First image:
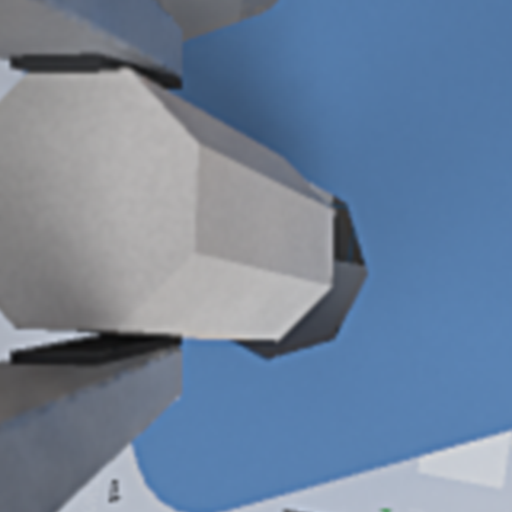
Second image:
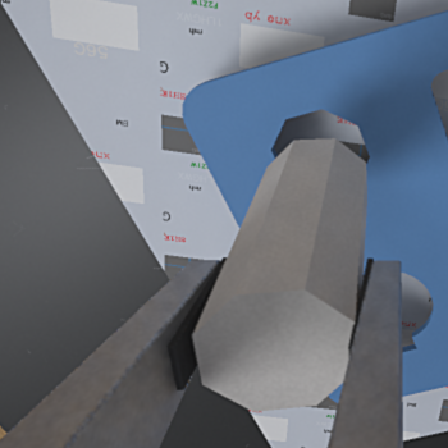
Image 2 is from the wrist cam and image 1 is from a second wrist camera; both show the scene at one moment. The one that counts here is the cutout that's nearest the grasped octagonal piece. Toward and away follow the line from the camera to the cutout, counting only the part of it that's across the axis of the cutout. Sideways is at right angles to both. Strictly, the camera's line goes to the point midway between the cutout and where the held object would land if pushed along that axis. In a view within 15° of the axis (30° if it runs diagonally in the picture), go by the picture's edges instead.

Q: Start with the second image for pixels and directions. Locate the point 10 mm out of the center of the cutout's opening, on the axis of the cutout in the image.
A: (312, 171)
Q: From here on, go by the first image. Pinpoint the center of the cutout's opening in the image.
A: (274, 264)
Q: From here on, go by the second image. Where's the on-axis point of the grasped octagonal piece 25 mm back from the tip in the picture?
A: (304, 241)
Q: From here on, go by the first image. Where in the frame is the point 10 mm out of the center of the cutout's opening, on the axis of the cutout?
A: (255, 266)
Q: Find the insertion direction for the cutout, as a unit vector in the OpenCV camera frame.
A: [0.17, 0.00, 0.98]
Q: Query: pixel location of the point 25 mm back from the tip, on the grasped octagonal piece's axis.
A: (179, 229)
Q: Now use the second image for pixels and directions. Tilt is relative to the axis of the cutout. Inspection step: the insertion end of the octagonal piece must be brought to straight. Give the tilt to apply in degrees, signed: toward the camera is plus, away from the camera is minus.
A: 3°
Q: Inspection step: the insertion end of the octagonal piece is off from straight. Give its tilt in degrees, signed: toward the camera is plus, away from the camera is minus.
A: -3°
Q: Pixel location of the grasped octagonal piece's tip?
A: (318, 182)
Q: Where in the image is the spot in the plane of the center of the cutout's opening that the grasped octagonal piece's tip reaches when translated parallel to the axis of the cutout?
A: (330, 154)
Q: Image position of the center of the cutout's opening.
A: (320, 154)
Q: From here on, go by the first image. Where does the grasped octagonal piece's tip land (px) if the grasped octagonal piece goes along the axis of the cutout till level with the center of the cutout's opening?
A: (275, 246)
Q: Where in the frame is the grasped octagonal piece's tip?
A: (244, 248)
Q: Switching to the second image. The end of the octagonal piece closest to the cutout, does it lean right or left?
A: It leans left.
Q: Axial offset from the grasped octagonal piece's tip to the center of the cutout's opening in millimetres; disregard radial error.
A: 15.4 mm
